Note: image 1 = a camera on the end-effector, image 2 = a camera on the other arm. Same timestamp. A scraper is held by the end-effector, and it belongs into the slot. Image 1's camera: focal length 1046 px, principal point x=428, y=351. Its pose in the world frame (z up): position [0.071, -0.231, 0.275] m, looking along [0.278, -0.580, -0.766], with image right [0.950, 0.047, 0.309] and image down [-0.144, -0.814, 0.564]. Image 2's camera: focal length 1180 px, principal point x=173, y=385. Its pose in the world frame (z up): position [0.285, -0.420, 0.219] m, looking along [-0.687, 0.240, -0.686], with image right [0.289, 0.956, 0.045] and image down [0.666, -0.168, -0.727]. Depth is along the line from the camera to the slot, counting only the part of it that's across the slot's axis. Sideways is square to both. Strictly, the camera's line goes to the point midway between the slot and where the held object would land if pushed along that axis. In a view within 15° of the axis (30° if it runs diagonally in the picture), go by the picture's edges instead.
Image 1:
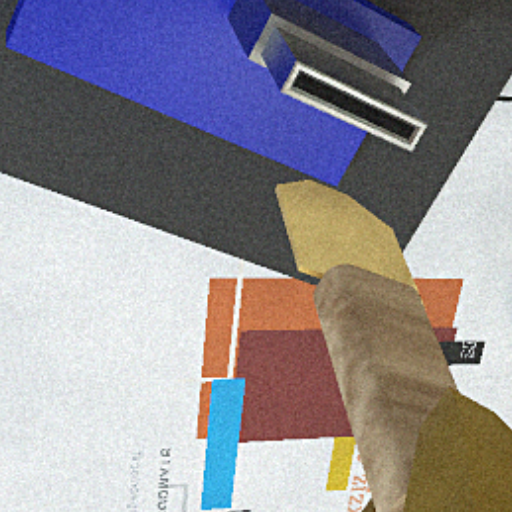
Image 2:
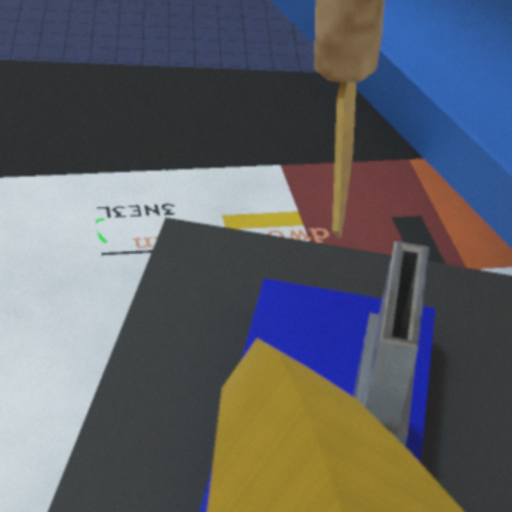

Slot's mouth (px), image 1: x=357, y=109
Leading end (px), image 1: x=327, y=188
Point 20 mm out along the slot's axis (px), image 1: x=383, y=148
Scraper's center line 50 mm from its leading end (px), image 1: x=383, y=344
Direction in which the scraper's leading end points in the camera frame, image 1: [-0.26, -0.65, 0.72]
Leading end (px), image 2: x=341, y=225
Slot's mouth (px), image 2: x=406, y=290
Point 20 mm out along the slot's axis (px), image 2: x=425, y=206
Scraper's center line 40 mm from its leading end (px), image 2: x=349, y=32
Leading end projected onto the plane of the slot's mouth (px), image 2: x=333, y=271
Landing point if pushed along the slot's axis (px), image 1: x=315, y=164

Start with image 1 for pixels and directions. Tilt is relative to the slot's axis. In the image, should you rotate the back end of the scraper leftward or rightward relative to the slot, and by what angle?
Rightward, 5°

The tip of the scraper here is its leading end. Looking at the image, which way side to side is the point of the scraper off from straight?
Right

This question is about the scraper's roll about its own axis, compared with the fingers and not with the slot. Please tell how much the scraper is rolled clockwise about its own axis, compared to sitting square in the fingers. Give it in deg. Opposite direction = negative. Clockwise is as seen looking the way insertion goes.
-2

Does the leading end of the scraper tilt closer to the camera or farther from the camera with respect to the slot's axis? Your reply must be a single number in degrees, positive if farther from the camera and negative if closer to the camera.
-4

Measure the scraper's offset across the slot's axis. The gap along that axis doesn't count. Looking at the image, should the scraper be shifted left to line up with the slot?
No

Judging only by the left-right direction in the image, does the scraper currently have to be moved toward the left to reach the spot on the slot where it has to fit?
No

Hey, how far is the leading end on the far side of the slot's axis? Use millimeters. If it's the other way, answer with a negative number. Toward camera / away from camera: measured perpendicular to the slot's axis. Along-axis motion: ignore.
6.1

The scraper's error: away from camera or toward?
Away from the camera.

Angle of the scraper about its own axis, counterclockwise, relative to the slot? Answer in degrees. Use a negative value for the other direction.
1

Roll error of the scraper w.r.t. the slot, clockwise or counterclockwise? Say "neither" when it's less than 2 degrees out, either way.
neither

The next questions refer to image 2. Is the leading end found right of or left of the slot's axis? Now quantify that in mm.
Left, 14.8 mm

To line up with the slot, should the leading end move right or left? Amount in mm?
Right, 14.8 mm

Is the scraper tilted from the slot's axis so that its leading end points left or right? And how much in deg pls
Right, 6 degrees
